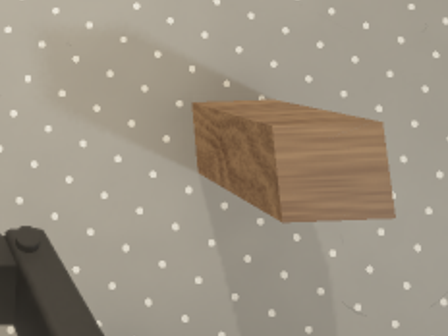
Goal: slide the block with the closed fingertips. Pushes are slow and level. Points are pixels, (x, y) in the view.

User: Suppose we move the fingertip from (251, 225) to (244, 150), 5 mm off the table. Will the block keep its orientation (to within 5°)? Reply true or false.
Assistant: true
